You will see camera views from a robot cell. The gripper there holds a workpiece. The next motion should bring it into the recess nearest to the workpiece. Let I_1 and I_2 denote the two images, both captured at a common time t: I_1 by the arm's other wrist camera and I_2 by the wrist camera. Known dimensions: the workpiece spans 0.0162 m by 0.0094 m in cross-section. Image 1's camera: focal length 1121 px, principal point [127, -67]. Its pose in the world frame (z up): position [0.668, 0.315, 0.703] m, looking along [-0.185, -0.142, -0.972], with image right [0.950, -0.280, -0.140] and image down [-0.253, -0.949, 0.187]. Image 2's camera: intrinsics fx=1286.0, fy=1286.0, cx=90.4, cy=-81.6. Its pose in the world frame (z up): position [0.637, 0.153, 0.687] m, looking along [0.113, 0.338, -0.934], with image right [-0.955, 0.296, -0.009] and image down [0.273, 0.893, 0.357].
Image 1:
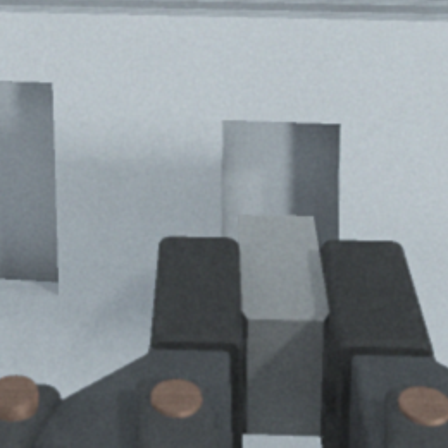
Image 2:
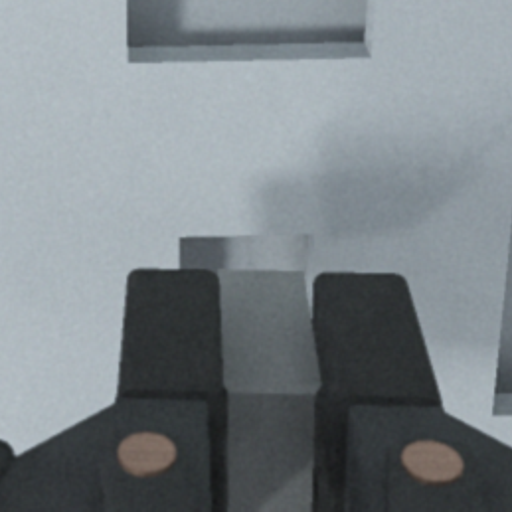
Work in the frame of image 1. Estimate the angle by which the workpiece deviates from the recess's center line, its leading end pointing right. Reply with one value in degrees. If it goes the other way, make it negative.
-4
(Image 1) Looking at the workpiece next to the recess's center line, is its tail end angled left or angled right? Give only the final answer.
right
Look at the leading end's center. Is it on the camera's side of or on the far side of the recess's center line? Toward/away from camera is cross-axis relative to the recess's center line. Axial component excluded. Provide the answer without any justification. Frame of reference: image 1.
far side
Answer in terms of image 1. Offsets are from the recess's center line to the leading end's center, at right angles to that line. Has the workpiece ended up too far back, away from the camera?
Yes
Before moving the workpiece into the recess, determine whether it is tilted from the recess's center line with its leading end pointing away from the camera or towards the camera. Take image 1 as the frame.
towards
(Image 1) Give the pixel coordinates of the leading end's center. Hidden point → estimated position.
[274, 269]
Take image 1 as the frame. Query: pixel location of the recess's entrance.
[279, 201]
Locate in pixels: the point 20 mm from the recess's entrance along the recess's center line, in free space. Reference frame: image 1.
[278, 272]
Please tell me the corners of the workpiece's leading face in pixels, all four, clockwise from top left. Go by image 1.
[243, 216], [307, 217], [305, 320], [242, 318]
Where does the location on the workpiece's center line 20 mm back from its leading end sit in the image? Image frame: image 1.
[283, 370]
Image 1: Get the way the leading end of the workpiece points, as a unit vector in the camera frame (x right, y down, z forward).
[0.07, -0.27, 0.96]
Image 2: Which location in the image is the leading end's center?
[259, 330]
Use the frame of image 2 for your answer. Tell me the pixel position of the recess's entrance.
[244, 315]
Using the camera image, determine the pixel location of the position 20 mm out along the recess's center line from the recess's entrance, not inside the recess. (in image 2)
[264, 437]
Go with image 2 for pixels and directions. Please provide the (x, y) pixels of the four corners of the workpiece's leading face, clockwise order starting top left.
[223, 271], [297, 272], [294, 389], [222, 387]
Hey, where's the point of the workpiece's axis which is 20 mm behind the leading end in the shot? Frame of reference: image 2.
[269, 450]
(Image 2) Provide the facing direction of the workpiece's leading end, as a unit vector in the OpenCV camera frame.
[0.07, -0.27, 0.96]
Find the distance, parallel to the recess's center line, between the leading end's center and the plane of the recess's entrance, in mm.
9.3 mm
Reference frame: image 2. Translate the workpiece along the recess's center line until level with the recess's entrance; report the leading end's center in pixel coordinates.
[250, 279]
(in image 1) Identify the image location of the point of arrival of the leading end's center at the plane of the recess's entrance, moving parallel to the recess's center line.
[275, 236]
